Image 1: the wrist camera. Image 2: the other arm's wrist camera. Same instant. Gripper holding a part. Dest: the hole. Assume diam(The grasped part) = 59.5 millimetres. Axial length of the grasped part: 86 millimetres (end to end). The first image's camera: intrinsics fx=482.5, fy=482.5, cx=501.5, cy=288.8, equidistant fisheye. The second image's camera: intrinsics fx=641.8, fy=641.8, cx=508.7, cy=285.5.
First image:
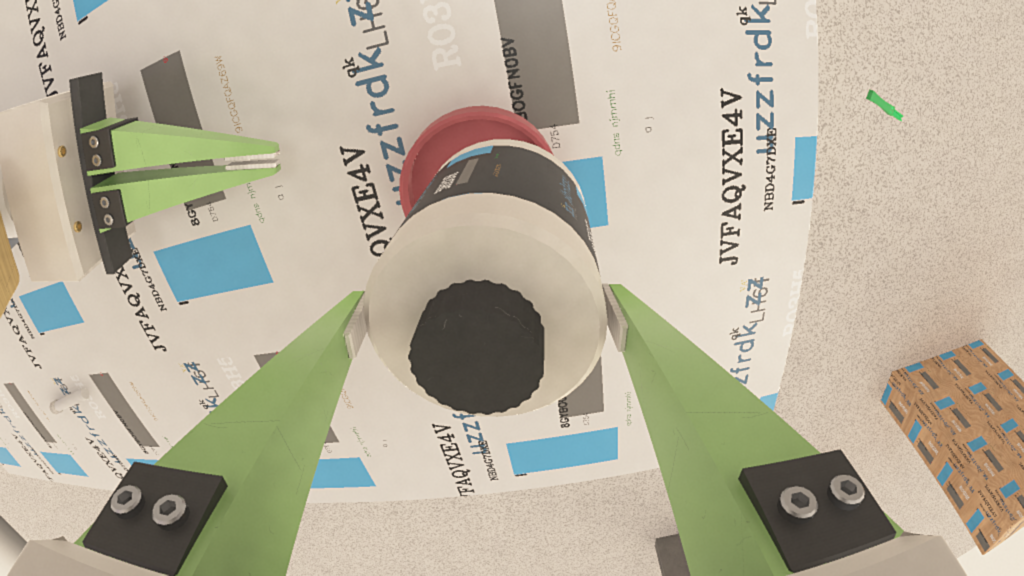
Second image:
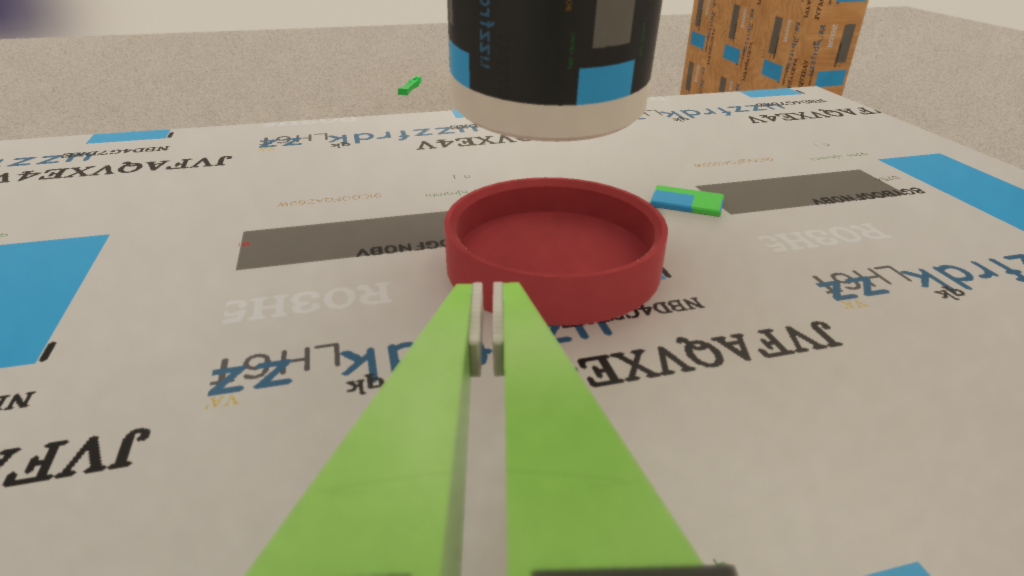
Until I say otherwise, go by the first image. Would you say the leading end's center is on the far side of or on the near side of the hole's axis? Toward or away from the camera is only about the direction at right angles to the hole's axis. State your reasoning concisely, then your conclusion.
The first image: leading end at (504, 216), hole at (480, 192)
The second image: leading end at (548, 102), hole at (555, 220)
Let g be the gap along the axis, d the offset away from the first image's camera, and s the offset to the right in the first image
s ≈ 9.9 mm
In the first image it looks 8.4 mm out along the axis: 0.33 g + 0.94 d - 0.07 s = 8.4
In the second image it looks 35.7 mm out along the axis: 0.9 g + 0.07 d + 0.43 s = 35.7
Solving: g = 35.1 mm, d = -2.7 mm
Answer: Near side

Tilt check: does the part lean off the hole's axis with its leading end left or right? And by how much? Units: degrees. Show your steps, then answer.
Leading end at (504, 216)
50 mm back along its center line: (491, 284)
If it were straight, that would be at (509, 284)
The difference has a component of 17.6 px left
At about 3.61 px/mm, that's 17.6 / 3.61 = 4.9 mm
Its tail end leans asin(4.9 / 50) = 6° that way, so its leading end points right
Answer: 6 degrees right

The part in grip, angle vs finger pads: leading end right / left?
Right

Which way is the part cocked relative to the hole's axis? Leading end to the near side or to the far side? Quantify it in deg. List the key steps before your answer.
Leading end at (504, 216)
50 mm back along its center line: (491, 284)
If it were straight, that would be at (509, 284)
The difference has a component of 0.3 px to the far side
At about 3.13 px/mm, that's 0.3 / 3.13 = 0.1 mm
Its tail end leans asin(0.1 / 50) = 0° that way
Answer: 0 degrees
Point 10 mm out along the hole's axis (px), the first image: (479, 200)
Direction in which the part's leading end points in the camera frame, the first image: [0.08, -0.51, 0.86]
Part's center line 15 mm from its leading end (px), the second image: (550, 53)
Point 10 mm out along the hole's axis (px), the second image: (556, 191)
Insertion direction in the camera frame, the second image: [-0.01, 0.85, 0.53]
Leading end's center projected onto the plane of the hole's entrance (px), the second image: (543, 207)
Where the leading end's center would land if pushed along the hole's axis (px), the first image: (502, 186)
